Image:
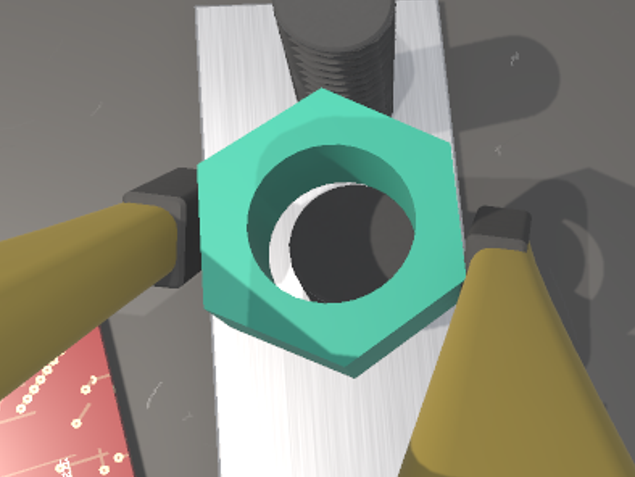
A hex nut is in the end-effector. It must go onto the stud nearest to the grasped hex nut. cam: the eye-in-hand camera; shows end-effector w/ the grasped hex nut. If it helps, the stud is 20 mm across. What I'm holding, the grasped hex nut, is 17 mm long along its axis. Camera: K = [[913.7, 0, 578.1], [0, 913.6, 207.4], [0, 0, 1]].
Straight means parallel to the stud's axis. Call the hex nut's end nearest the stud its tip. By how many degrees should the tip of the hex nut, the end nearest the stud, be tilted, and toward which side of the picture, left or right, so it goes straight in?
3° to the left
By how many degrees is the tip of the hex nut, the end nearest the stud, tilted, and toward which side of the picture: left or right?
3° to the right
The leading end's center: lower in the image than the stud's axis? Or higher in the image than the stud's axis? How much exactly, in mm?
2.1 mm lower
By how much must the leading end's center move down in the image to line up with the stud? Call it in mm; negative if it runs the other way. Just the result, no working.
-2.1
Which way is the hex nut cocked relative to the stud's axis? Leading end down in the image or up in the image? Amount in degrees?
2 deg down
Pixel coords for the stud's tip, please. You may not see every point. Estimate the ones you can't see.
(354, 244)
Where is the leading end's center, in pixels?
(344, 251)
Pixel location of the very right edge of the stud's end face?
(415, 247)
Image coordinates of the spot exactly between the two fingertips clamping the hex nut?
(352, 229)
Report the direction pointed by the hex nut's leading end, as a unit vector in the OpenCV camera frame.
[-0.16, 0.26, 0.95]
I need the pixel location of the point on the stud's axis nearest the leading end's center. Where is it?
(353, 237)
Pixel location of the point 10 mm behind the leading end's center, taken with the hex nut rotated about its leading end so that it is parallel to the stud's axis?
(340, 237)
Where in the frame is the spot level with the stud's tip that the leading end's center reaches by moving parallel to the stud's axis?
(345, 258)
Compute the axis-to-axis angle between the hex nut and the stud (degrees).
3
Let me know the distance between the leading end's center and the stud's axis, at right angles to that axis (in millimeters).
2.4
